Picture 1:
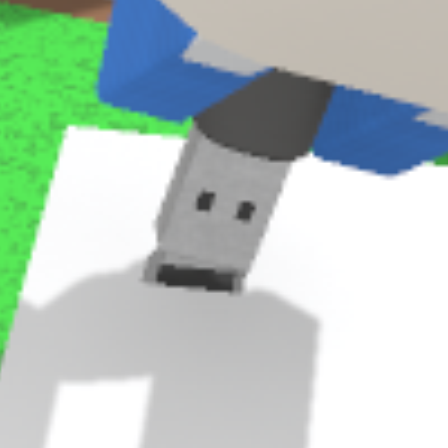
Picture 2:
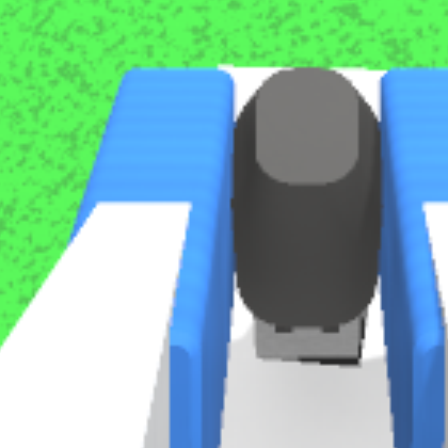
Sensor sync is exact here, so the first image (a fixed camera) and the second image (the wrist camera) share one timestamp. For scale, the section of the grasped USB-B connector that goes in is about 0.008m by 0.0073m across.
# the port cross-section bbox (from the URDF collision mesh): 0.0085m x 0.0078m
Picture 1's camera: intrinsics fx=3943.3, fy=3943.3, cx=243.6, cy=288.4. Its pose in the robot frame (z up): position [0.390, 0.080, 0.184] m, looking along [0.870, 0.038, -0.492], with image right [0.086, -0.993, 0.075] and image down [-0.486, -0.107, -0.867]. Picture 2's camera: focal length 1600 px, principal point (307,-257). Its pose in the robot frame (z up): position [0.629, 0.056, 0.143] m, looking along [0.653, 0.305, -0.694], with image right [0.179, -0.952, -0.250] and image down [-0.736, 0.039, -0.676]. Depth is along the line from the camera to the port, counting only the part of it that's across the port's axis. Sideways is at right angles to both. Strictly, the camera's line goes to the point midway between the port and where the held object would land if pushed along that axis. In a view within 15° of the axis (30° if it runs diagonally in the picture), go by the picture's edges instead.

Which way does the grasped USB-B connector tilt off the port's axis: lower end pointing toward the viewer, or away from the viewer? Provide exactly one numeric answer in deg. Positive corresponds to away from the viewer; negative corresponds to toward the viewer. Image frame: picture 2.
8
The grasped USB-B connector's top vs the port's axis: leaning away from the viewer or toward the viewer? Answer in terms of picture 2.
toward
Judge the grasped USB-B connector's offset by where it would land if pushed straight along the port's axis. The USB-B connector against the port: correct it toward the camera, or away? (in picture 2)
away
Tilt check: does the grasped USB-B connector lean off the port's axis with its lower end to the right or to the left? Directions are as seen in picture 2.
left
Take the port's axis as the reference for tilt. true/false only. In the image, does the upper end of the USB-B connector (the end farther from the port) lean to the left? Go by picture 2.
false
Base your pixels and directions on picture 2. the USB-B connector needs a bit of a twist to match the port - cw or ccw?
cw
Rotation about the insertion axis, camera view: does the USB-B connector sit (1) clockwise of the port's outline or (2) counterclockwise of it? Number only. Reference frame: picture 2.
2
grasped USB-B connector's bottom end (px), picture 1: (199,241)
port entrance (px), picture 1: (196,265)
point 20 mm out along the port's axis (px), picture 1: (213,53)
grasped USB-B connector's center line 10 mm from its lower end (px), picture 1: (238,140)
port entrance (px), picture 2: (316,315)
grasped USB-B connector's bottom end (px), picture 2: (307,313)
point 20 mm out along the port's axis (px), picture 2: (249,198)
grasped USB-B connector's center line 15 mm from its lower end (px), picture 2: (307,225)
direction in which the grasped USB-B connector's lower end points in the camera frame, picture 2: [0.00, 0.68, 0.73]
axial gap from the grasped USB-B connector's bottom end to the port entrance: 3.0 mm
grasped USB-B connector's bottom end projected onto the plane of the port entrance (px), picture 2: (316,329)
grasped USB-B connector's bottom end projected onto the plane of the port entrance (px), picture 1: (197,272)
